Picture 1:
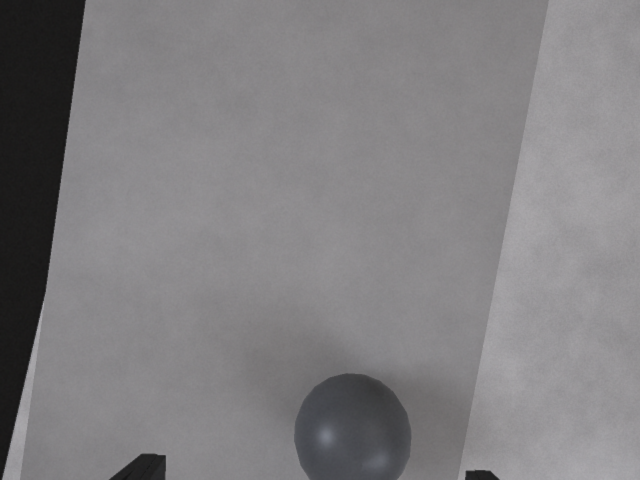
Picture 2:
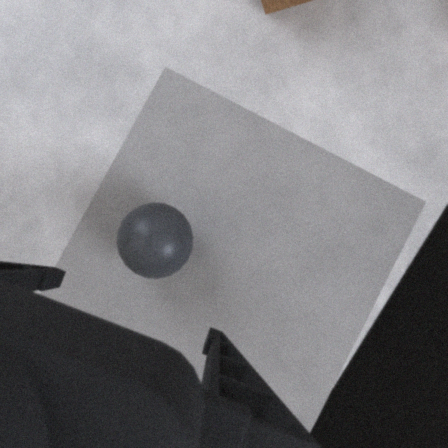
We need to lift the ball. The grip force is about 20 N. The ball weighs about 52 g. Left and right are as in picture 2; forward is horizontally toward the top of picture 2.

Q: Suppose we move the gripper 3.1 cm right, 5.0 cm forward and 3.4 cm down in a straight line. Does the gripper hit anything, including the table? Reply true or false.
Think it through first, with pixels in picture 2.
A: Path of the gripper's tip: [134, 307] to [199, 215]
Height above the table: 11.9 cm to 8.5 cm
Nothing is in the way.
Answer: false
